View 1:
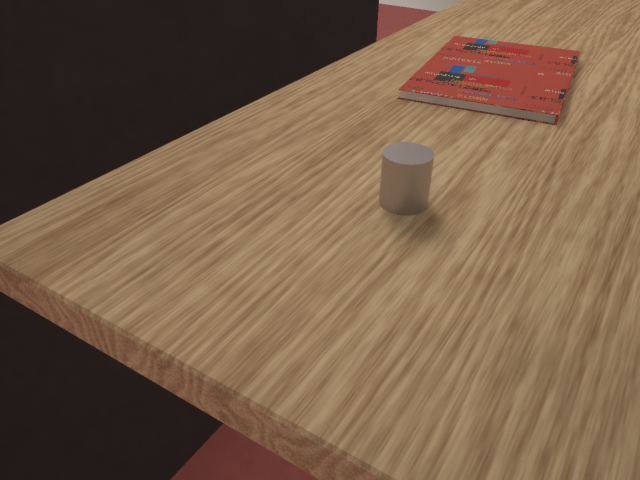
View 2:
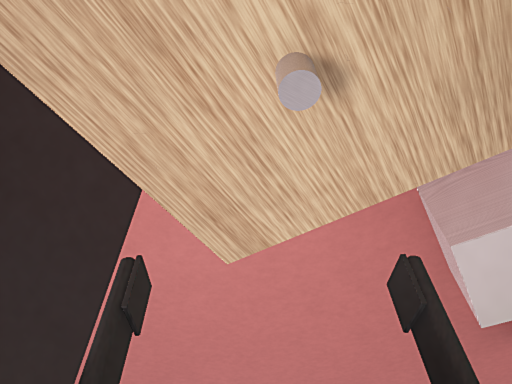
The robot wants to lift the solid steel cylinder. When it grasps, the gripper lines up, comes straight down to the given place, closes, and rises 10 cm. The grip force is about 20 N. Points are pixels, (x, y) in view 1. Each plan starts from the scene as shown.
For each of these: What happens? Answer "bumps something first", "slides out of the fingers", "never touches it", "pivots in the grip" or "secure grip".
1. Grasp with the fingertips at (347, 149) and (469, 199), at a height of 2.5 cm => secure grip
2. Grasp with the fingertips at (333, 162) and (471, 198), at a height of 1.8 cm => secure grip
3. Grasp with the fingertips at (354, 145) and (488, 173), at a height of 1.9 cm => never touches it
